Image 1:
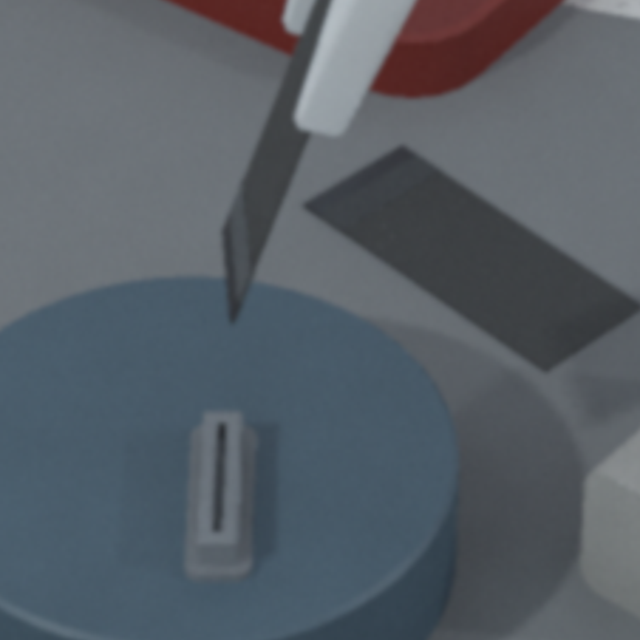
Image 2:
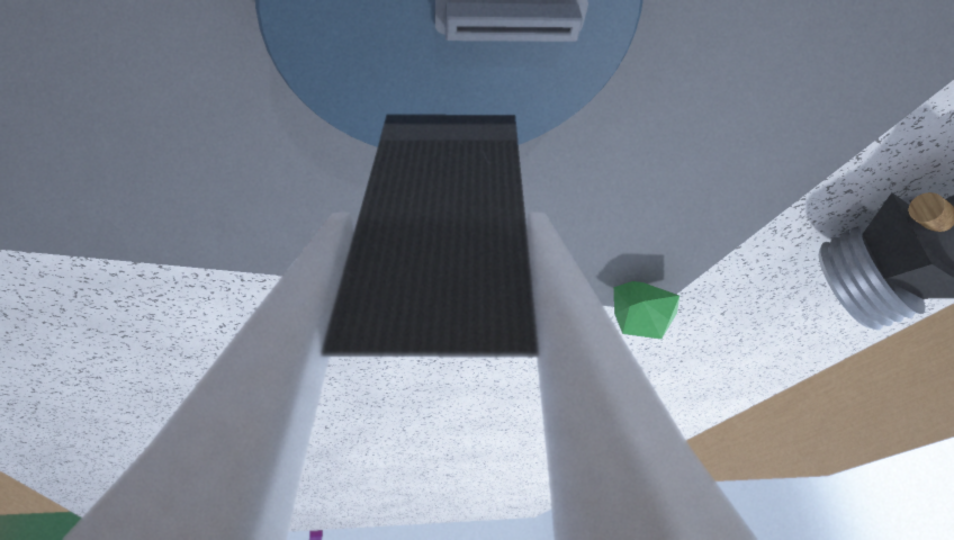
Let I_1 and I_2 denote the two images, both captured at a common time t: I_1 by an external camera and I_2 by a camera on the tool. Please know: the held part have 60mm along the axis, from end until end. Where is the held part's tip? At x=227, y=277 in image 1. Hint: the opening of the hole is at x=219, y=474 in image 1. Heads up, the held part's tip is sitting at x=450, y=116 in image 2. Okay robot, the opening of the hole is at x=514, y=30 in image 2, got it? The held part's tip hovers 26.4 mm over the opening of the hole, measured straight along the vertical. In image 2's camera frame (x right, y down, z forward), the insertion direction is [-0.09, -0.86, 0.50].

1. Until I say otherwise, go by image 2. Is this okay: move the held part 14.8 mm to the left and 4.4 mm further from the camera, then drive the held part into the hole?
Not yet. That move goes the wrong way. Tilt the held part's back end 3° to the right and 20° further from the camera, pivoting on its tip. Turn it 4° clockwise, as seen from its back end. Move the held part 14.8 mm to the right and 4.4 mm further from the camera. Then push it straight in.
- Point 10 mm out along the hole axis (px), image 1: x=218, y=426
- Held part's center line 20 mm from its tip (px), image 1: x=270, y=170
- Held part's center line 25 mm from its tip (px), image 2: x=444, y=187
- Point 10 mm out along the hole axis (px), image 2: x=520, y=62
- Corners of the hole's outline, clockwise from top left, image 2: x=457, y=27, x=571, y=28, x=569, y=34, x=456, y=33
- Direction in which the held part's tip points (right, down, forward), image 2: [0.01, -0.64, 0.77]
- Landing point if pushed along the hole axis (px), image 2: x=442, y=24
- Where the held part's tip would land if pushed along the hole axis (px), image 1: x=231, y=406

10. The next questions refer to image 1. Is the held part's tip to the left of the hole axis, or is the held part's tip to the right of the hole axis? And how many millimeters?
Right, 2.1 mm
